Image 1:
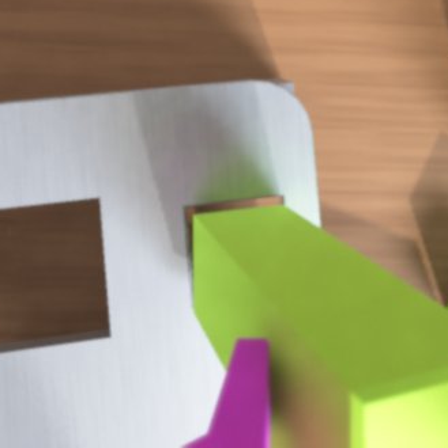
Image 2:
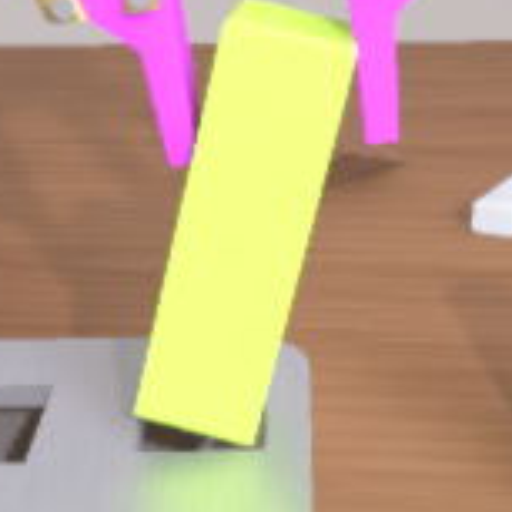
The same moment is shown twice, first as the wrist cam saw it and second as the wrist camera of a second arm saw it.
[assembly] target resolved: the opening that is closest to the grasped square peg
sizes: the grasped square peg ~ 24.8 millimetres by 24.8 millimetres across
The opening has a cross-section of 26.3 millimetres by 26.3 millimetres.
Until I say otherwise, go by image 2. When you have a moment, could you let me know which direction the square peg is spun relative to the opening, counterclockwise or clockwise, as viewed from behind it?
Clockwise

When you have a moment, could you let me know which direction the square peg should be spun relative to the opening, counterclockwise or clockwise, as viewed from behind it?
Counterclockwise

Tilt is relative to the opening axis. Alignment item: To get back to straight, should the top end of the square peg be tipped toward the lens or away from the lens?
The top end should be tipped 2° away from the lens.

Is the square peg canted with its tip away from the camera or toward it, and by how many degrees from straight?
Tip away from the camera, 2°

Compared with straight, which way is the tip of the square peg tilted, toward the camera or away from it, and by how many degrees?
Away from the camera, 2°

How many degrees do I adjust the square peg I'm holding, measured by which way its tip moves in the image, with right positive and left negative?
15°
